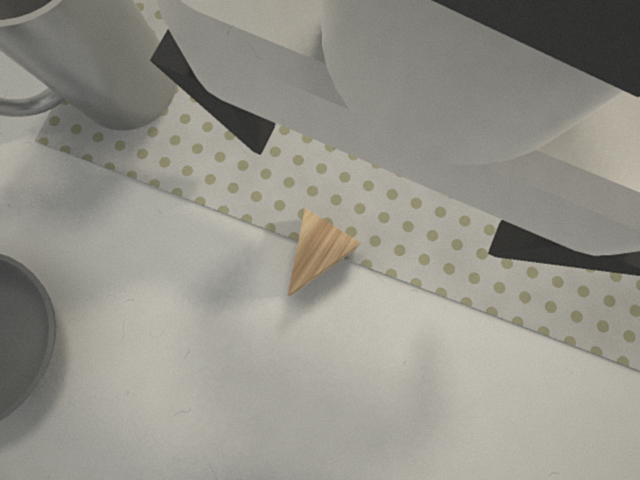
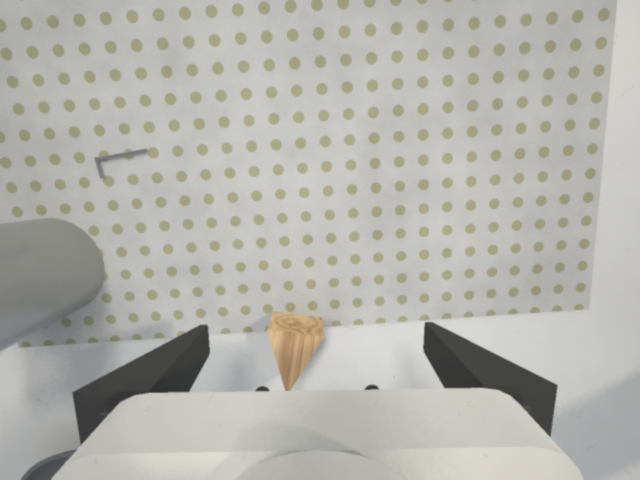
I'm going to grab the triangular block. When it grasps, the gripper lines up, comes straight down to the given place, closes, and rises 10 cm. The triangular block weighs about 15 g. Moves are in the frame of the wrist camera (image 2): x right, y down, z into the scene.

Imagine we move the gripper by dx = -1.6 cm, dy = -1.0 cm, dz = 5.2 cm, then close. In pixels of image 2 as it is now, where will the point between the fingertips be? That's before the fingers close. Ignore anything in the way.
(293, 298)

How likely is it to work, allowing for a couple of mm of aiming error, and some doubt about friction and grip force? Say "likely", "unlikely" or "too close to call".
unlikely
